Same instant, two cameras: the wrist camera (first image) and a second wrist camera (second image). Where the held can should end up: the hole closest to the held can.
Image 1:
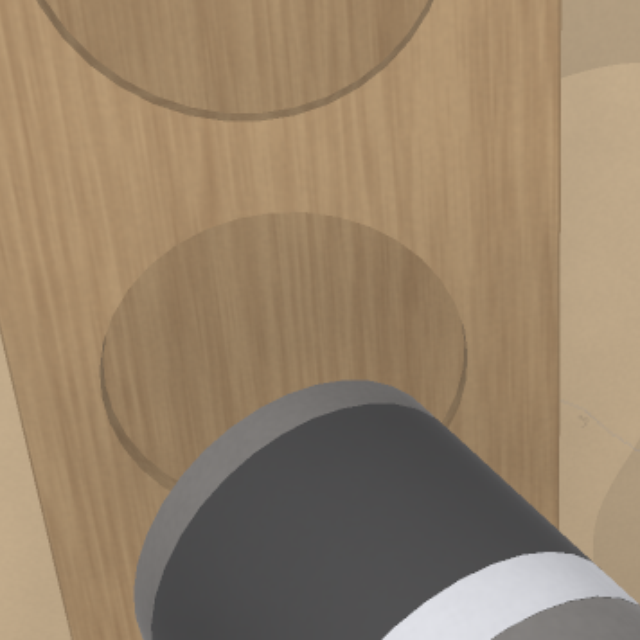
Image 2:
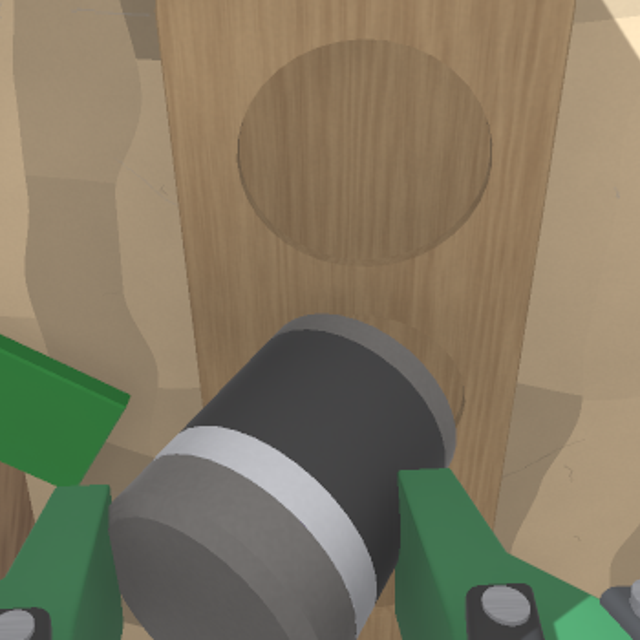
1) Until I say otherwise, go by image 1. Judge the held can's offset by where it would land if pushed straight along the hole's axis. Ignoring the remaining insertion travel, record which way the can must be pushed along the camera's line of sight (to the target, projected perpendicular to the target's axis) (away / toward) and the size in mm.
Toward, 10.8 mm

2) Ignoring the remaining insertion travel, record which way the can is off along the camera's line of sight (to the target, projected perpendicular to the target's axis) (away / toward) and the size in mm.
Away, 10.8 mm

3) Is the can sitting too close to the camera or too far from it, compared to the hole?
Too far

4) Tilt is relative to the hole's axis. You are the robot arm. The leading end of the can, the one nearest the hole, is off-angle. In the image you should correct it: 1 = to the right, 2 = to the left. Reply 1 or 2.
1

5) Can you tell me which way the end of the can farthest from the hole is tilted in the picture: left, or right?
Right

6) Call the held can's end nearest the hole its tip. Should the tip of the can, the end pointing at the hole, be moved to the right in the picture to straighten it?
Yes
